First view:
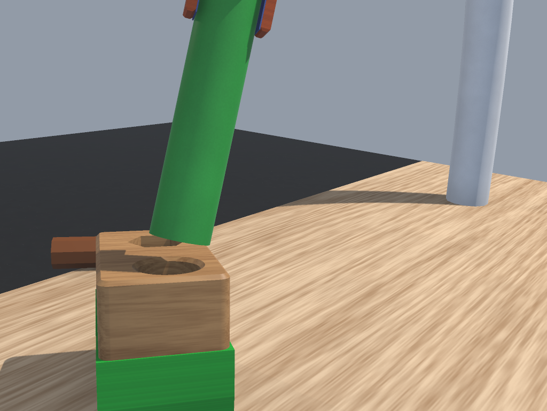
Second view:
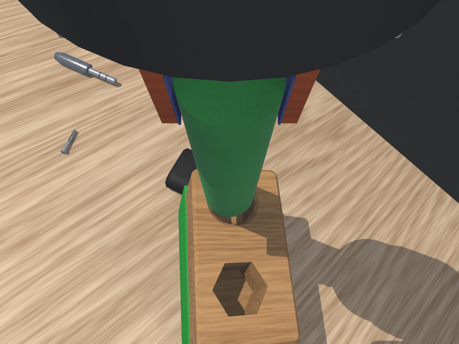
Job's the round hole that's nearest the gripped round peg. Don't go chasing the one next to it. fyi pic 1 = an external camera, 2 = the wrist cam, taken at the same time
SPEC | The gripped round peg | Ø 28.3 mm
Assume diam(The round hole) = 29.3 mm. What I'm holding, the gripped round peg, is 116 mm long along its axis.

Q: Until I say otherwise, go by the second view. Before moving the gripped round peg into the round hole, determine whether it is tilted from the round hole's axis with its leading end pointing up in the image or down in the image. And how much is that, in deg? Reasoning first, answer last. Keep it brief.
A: Leading end at (229, 193)
50 mm back along its center line: (229, 164)
If it were straight, that would be at (254, 154)
The difference has a component of 10.8 px down in the image
At about 2.01 px/mm, that's 10.8 / 2.01 = 5.4 mm
Its back end leans asin(5.4 / 50) = 6° that way, so its leading end points up in the image
=> up, 6 deg
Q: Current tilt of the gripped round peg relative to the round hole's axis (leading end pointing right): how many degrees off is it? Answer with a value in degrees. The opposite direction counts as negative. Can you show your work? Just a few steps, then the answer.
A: Leading end at (229, 193)
50 mm back along its center line: (229, 164)
If it were straight, that would be at (254, 154)
The difference has a component of 24.0 px left
At about 2.19 px/mm, that's 24.0 / 2.19 = 11.0 mm
Its back end leans asin(11.0 / 50) = 13° that way, so its leading end points right
=> 13
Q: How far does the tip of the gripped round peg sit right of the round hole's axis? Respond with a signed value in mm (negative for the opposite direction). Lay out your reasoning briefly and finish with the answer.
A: Leading end at (229, 193), round hole at (233, 200)
Gap along the axis ≈ 12.2 mm
Pushed straight in, it lands at (225, 199)
Its miss has a component of 8.0 px left
Scale that way ≈ 1.58 px/mm
Offset = 8.0 / 1.58 = 5.1 mm
=> -5.1
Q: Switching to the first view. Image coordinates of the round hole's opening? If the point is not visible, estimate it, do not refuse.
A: (168, 265)
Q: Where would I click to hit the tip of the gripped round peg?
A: (179, 238)
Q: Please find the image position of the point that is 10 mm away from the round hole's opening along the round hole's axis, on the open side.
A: (168, 243)
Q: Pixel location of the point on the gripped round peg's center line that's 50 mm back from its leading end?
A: (202, 132)
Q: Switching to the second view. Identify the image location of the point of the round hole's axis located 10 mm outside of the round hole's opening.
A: (237, 194)
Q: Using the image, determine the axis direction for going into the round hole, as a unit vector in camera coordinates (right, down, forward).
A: [-0.22, 0.40, 0.89]
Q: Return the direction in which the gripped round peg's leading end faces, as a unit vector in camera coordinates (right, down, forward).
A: [0.00, 0.31, 0.95]
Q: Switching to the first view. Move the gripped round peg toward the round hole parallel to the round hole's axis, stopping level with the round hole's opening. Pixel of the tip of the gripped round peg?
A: (179, 264)
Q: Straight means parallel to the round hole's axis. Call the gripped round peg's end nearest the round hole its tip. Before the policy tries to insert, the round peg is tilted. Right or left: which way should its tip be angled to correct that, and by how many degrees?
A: Right, 12 degrees
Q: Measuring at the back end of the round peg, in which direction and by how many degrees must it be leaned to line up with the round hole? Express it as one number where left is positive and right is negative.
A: +12°
